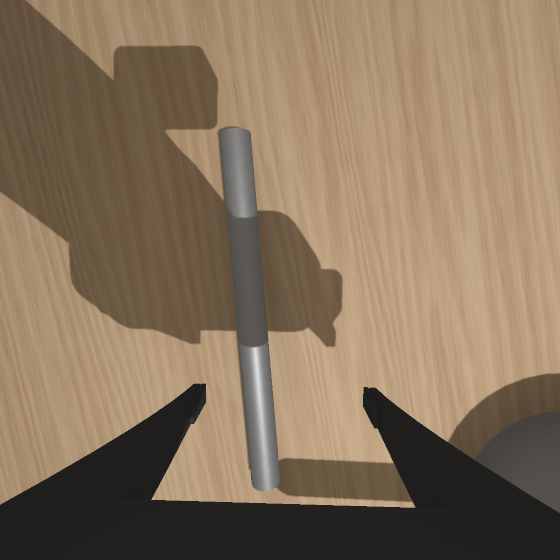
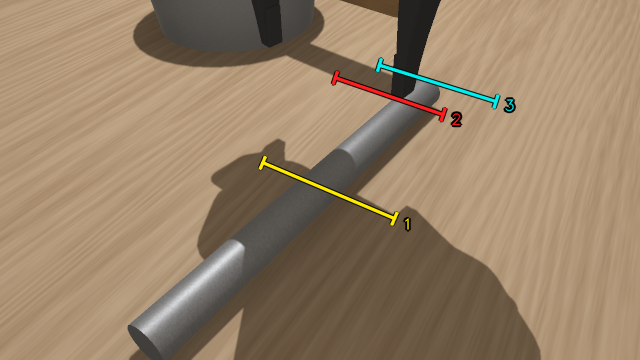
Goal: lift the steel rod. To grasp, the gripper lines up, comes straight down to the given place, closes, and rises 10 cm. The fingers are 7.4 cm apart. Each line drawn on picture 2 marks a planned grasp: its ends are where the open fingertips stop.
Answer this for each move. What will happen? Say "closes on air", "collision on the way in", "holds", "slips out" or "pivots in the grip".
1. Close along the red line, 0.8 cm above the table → pivots in the grip
